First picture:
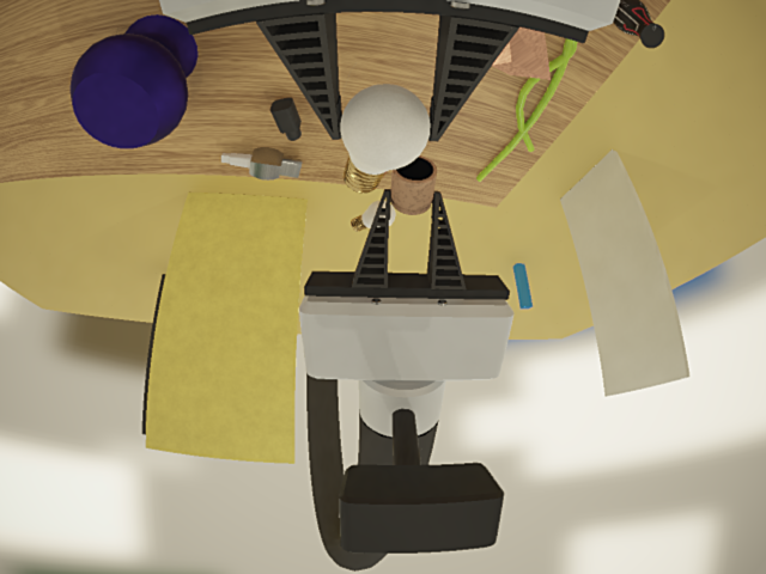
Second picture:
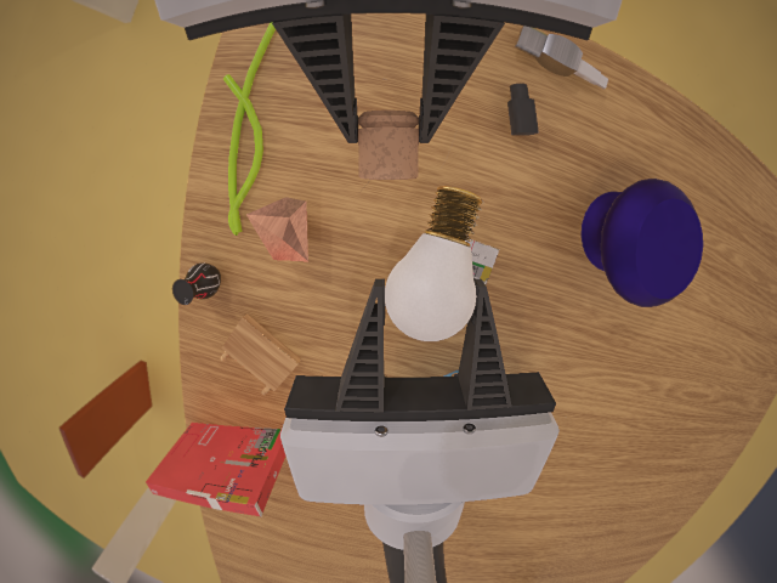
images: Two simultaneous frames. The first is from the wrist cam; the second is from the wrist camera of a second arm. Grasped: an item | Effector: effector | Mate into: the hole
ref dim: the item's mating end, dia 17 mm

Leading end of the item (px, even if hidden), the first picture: (361, 177)
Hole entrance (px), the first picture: (414, 168)
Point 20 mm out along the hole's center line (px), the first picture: (418, 133)
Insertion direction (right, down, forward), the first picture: [-0.01, 0.49, 0.87]
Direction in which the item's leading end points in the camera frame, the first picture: [-0.29, 0.22, 0.93]
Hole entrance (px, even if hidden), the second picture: (388, 177)
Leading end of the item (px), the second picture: (460, 193)
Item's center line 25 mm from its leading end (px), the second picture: (440, 263)
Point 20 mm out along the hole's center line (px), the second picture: (388, 229)
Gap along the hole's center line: 4 mm
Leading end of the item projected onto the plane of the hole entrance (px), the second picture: (461, 182)
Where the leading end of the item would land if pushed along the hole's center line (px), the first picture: (361, 184)
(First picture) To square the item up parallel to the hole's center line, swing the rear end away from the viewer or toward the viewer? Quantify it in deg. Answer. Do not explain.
15 degrees away
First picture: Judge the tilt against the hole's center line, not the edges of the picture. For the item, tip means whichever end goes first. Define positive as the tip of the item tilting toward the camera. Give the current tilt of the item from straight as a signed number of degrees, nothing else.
-15
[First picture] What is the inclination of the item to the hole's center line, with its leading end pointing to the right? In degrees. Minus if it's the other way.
-16
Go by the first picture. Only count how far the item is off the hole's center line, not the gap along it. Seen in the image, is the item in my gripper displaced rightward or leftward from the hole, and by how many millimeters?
Leftward, 24 mm
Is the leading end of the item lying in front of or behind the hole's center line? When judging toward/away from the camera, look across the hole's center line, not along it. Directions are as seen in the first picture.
In front
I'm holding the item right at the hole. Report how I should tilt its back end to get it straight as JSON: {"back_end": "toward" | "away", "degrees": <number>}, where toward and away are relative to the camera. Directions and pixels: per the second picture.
{"back_end": "away", "degrees": 17}
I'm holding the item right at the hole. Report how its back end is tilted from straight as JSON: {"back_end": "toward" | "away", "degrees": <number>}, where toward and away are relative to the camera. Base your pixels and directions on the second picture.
{"back_end": "toward", "degrees": 17}
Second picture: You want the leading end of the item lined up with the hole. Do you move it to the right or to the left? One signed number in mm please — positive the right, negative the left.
-26
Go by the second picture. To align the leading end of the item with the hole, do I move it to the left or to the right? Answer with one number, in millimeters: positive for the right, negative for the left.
-26
